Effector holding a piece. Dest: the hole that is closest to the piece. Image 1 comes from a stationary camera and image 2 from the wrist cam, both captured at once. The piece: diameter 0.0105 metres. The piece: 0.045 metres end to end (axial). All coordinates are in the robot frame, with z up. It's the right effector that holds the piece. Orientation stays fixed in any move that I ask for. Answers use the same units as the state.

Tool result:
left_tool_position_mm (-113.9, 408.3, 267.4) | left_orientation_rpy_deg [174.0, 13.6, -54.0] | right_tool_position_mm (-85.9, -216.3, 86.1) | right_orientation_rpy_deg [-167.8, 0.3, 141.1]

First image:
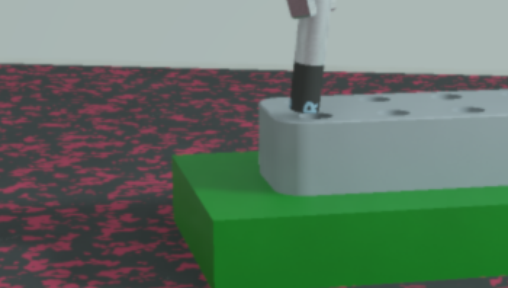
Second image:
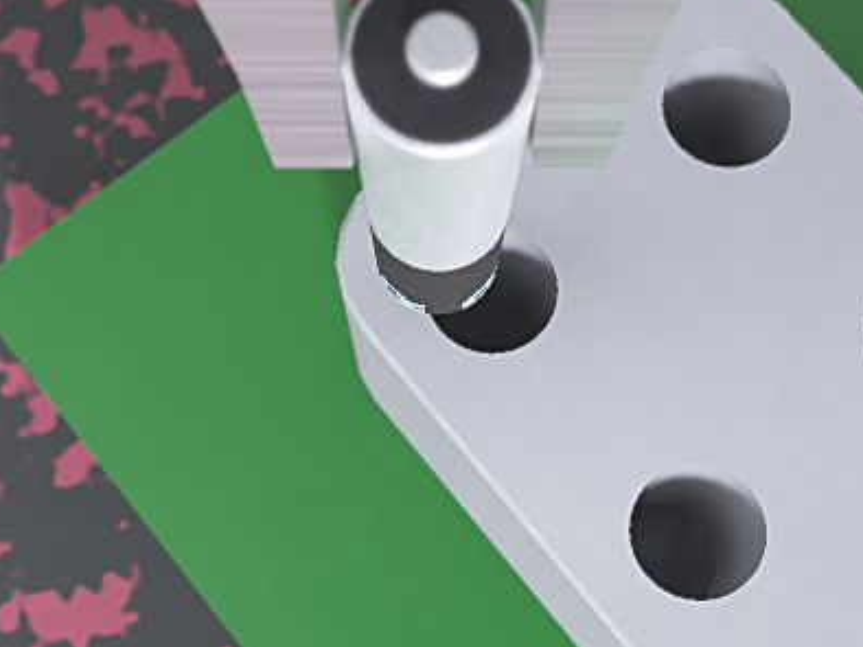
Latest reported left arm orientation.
[174.0, 13.6, -54.0]

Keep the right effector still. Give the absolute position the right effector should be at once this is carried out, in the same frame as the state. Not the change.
(-85.9, -216.3, 86.1)
